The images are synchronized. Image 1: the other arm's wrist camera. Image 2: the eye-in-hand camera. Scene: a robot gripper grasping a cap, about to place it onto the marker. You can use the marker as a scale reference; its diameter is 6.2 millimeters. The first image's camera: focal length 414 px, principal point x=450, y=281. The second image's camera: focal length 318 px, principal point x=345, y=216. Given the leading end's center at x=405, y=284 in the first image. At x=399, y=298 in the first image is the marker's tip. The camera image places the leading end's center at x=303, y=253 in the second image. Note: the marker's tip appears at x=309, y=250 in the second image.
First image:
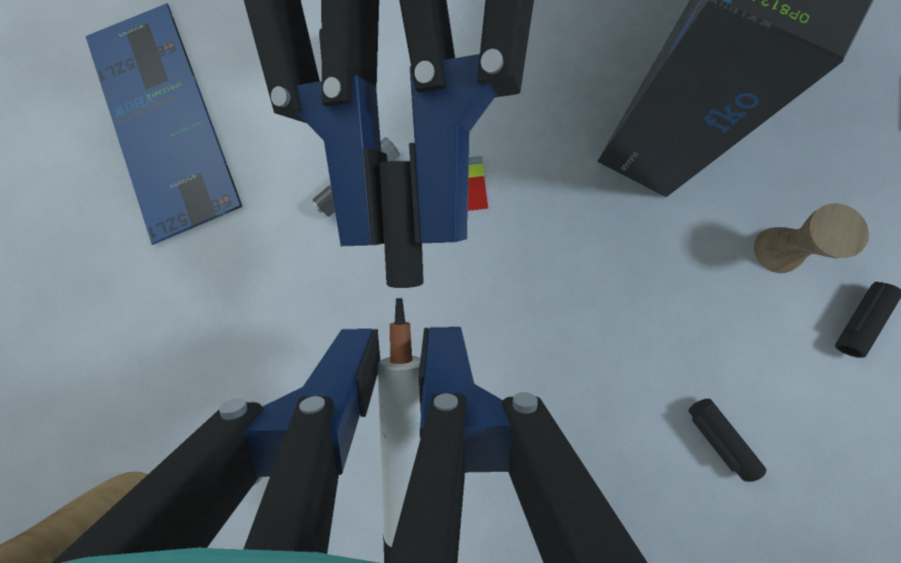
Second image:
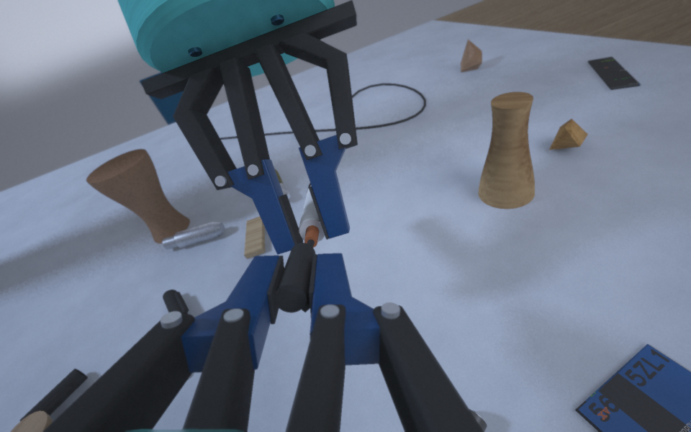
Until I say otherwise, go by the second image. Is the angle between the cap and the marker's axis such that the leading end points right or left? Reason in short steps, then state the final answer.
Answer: Leading end at x=303, y=253
30 mm back along its center line: x=291, y=296
If it were straight, that would be at x=294, y=303
The difference has a component of 4.3 px left
At about 3.24 px/mm, that's 4.3 / 3.24 = 1.3 mm
Its back end leans asin(1.3 / 30) = 2° that way, so its leading end points right
So: right
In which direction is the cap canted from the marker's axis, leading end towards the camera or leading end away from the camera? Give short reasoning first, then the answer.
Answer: Leading end at x=303, y=253
30 mm back along its center line: x=291, y=296
If it were straight, that would be at x=294, y=303
The difference has a component of 6.7 px towards the camera
At about 2.58 px/mm, that's 6.7 / 2.58 = 2.6 mm
Its back end leans asin(2.6 / 30) = 5° that way, so its leading end points away from the camera
So: away
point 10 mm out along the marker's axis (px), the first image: x=398, y=261
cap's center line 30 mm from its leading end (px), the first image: x=399, y=168
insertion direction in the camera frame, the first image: [0.02, 1.00, 0.09]
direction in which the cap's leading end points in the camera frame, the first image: [0.02, 0.98, 0.19]
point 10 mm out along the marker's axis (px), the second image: x=307, y=264
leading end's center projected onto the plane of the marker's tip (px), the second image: x=304, y=249
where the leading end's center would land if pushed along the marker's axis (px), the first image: x=405, y=298
